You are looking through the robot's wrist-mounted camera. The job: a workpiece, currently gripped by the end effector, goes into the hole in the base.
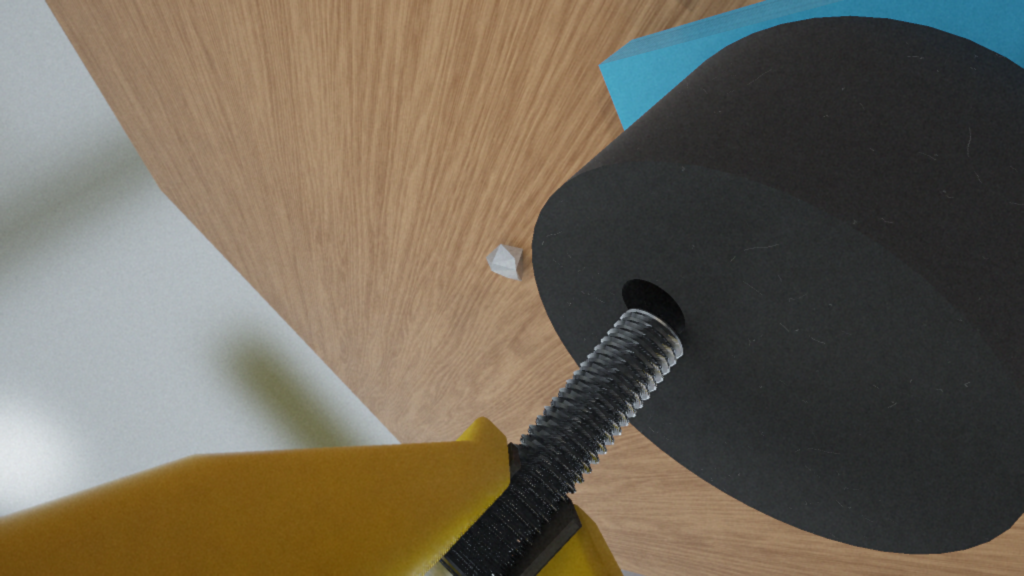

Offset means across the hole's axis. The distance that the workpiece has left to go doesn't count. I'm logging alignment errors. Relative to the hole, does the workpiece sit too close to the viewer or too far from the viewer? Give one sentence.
It sits too far from the viewer.
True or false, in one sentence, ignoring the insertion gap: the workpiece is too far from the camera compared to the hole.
True, it is too far from the camera.
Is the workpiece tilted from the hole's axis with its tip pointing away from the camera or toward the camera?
toward
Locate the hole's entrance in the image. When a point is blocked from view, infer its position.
[652, 307]
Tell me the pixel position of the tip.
[654, 331]
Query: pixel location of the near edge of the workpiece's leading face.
[665, 320]
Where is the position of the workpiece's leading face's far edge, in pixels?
[645, 340]
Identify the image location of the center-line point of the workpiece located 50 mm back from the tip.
[511, 508]
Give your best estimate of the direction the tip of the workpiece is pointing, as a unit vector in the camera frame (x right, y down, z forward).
[0.65, -0.67, 0.35]
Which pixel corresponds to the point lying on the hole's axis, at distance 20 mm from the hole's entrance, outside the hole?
[599, 367]
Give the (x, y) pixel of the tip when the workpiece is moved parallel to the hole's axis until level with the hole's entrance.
[661, 322]
